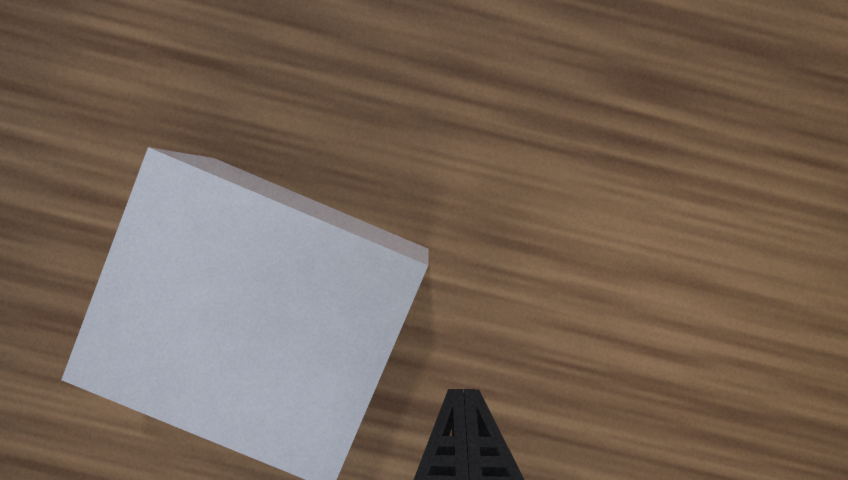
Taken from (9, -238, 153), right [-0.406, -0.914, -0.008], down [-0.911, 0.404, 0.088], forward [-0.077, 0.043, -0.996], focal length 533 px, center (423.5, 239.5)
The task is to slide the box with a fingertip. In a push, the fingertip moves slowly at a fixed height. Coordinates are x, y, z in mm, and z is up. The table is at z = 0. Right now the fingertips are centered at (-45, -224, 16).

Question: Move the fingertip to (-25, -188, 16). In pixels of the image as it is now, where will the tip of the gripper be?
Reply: (308, 389)

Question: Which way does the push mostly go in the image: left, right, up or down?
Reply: left

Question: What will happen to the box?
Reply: It slides, and turns clockwise by about 20° (seen from above).

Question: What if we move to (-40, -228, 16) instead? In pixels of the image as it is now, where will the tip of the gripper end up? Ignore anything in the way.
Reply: (469, 377)
